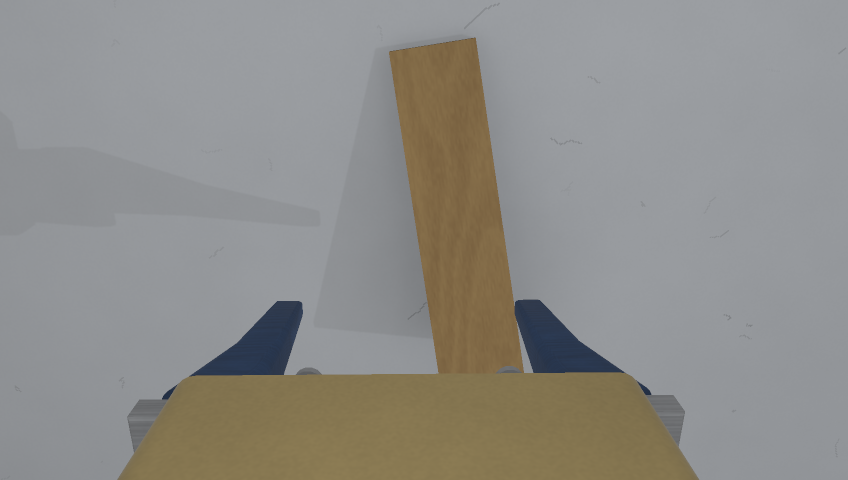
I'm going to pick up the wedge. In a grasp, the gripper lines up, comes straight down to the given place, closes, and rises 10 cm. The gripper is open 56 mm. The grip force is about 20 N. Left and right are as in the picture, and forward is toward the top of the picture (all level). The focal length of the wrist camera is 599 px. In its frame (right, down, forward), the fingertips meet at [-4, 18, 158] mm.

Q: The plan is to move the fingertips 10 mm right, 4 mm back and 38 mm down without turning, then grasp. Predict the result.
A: It's held firmly, and lifts cleanly.
